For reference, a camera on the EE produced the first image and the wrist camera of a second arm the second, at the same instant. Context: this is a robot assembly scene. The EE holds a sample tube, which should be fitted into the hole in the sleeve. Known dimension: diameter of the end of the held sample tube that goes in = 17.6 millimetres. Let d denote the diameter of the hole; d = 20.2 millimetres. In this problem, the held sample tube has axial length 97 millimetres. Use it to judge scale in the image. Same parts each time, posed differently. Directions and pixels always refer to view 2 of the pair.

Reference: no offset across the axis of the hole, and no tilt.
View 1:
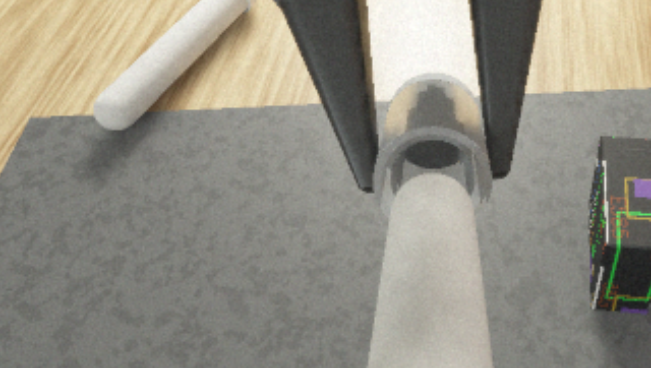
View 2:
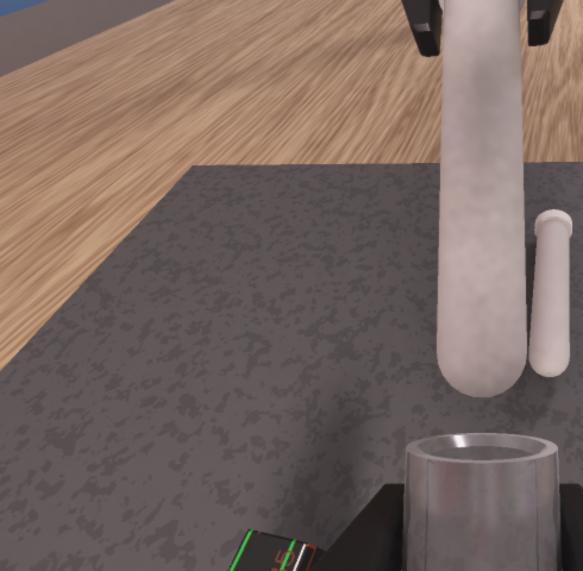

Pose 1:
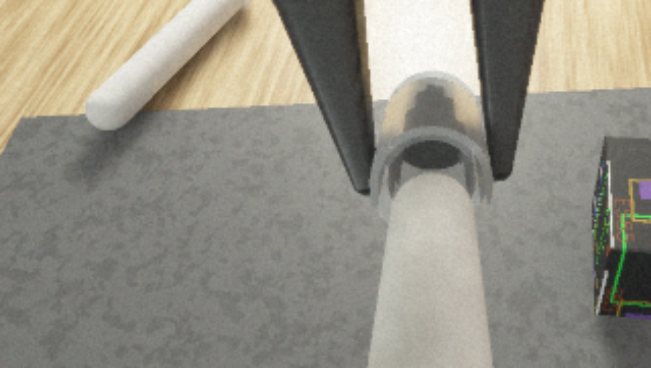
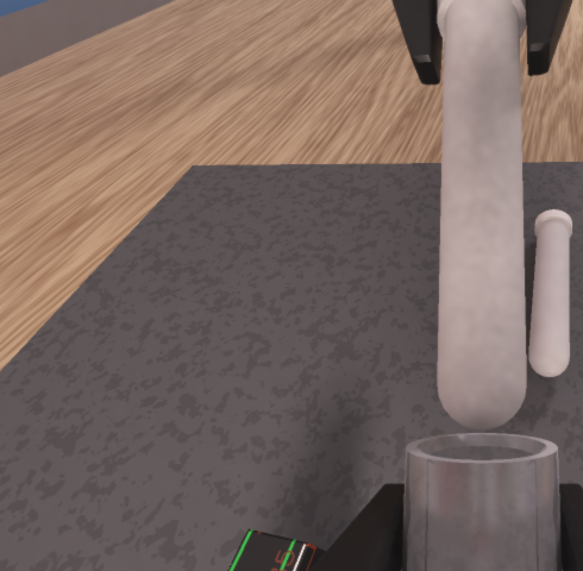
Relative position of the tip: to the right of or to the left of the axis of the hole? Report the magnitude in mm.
0.0 mm
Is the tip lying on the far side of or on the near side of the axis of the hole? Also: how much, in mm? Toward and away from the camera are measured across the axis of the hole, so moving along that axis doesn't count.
Far side, 2.0 mm

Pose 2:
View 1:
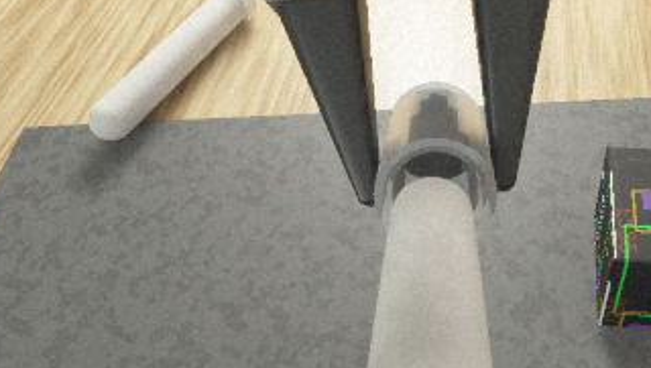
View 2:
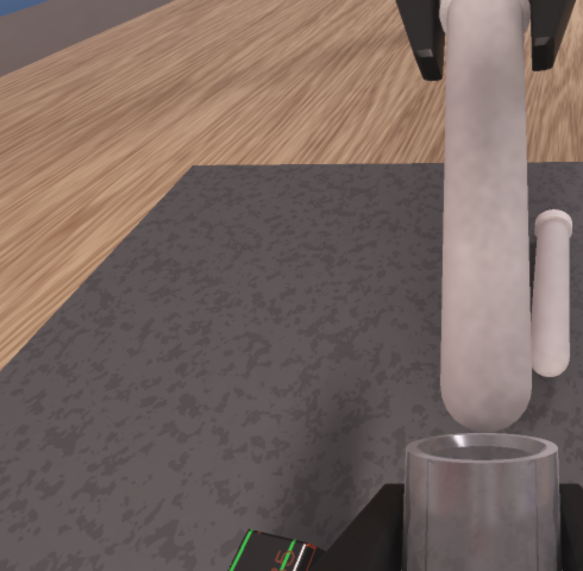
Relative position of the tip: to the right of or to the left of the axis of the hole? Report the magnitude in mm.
Right, 0.8 mm
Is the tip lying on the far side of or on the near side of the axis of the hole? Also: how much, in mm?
Far side, 0.2 mm

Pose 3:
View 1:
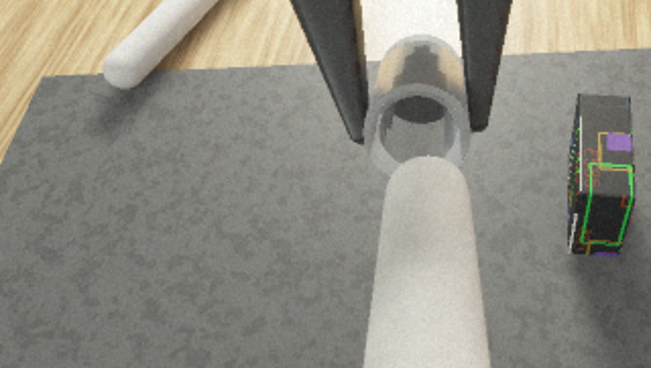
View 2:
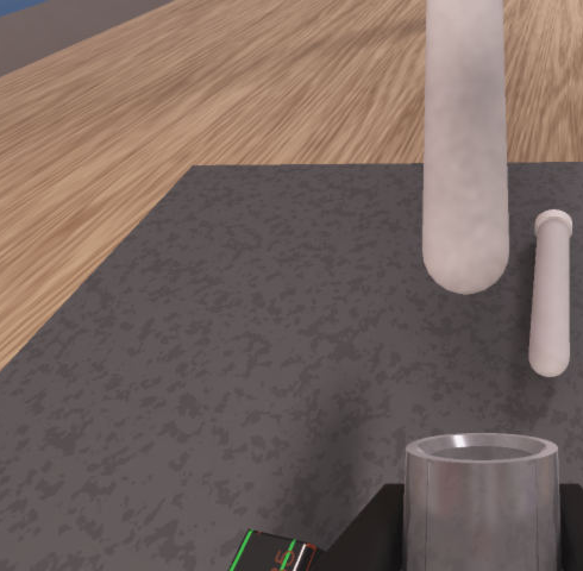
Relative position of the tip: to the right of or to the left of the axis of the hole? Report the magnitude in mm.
Left, 3.1 mm
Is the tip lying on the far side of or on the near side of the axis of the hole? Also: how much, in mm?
Near side, 0.5 mm
